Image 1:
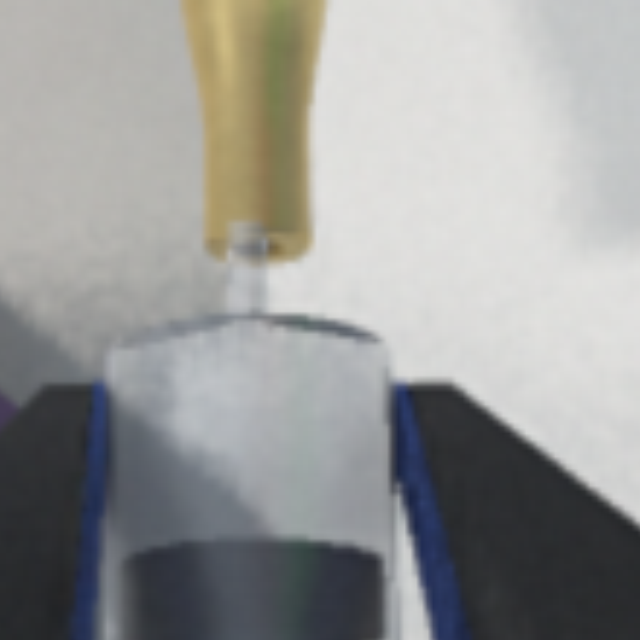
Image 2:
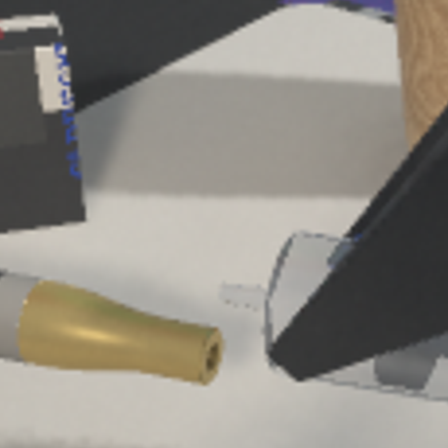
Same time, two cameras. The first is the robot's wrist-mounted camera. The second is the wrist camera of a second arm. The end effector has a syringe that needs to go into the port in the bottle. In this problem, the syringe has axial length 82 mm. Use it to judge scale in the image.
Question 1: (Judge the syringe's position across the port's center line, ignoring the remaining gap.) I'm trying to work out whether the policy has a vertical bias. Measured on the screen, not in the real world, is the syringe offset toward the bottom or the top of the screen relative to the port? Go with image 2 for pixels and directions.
Top
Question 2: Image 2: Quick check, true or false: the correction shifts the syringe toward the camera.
False
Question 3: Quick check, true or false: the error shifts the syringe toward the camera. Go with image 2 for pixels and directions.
True
